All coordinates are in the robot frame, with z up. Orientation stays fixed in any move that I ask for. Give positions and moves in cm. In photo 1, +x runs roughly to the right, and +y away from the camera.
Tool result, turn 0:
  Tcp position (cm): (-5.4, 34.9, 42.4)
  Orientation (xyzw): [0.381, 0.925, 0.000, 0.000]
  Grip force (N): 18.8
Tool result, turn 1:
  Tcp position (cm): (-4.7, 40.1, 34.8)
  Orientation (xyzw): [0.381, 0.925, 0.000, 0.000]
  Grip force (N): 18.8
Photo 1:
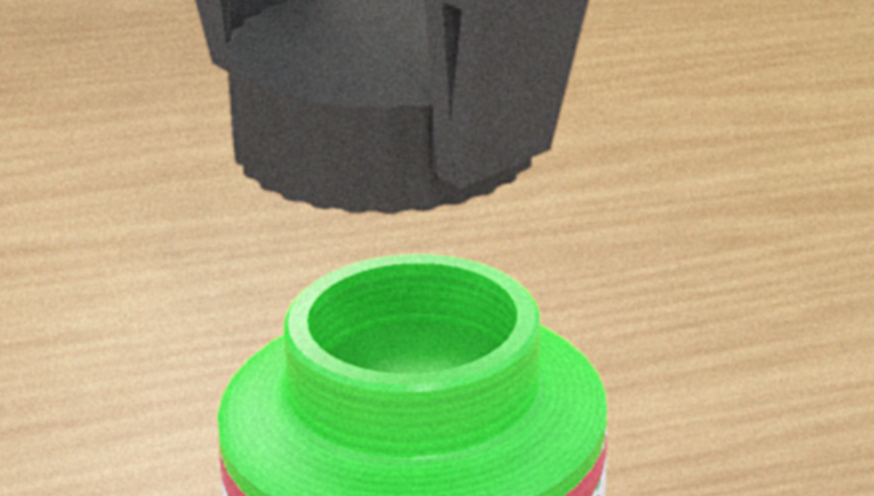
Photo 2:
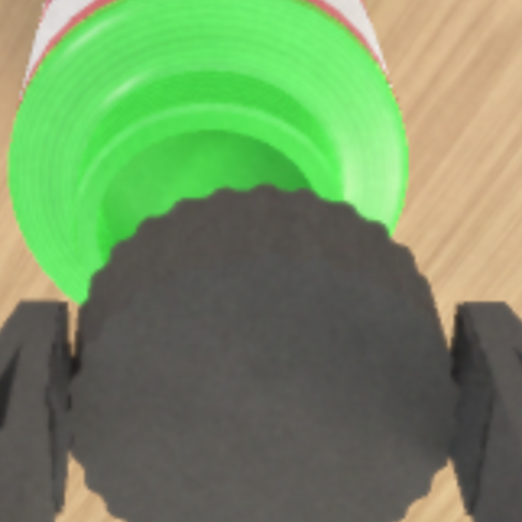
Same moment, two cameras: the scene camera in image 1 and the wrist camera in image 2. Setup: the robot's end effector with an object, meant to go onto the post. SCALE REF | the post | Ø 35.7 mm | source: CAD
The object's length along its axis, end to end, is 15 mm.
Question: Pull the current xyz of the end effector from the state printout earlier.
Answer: (-4.7, 40.1, 34.8)

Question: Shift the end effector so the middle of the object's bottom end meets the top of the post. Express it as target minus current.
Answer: (0.3, -0.4, -2.5)

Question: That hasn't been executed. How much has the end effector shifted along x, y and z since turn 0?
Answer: (0.7, 5.2, -7.6)
